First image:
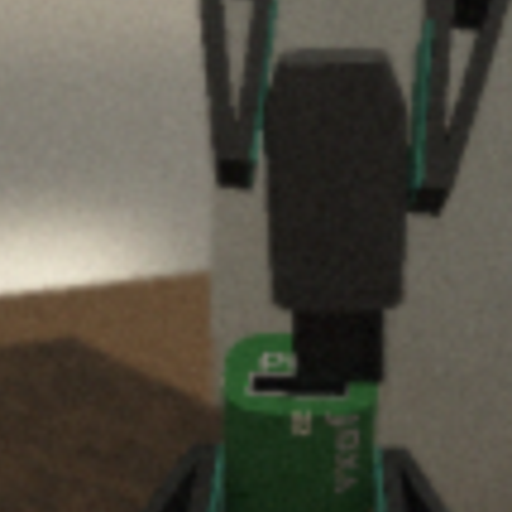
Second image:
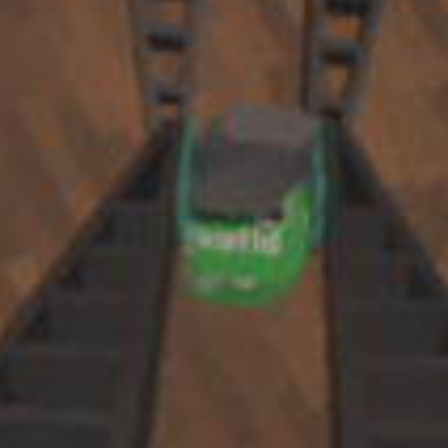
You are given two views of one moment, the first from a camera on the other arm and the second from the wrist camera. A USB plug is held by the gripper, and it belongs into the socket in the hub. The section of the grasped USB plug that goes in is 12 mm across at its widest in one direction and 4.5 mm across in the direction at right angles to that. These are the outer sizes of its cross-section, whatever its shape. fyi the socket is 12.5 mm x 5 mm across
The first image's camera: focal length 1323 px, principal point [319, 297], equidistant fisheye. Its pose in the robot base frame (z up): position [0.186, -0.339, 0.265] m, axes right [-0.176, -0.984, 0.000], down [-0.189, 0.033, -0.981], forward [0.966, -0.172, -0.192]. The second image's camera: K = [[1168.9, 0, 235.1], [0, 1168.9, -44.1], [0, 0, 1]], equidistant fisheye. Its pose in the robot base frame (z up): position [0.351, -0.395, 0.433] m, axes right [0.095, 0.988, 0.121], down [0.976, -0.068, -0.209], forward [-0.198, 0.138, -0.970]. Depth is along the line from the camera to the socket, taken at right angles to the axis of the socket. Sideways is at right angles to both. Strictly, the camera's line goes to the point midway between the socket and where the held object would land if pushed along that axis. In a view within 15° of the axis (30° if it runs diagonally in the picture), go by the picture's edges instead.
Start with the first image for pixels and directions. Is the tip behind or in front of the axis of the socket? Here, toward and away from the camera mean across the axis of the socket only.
behind
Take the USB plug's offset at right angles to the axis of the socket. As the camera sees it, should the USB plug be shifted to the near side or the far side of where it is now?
the near side
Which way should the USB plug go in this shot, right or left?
It should go left.
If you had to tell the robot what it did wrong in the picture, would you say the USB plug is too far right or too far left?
I'd say it's too far right.
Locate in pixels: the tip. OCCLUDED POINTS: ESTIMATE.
[339, 377]
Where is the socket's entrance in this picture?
[298, 385]
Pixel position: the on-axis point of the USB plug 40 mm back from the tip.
[334, 92]
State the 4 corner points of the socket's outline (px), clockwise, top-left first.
[252, 374], [345, 376], [346, 396], [251, 394]
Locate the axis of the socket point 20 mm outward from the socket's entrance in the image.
[300, 249]
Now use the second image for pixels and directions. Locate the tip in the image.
[222, 213]
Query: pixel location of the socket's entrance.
[251, 208]
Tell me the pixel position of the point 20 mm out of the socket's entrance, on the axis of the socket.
[267, 172]
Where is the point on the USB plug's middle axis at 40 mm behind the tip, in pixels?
[262, 136]
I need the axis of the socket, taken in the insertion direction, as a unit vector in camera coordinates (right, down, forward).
[-0.12, 0.49, 0.86]
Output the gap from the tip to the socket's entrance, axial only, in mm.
0 mm
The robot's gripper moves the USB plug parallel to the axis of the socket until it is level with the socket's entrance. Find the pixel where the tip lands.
[221, 213]
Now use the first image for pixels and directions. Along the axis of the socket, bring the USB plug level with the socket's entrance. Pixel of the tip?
[339, 379]
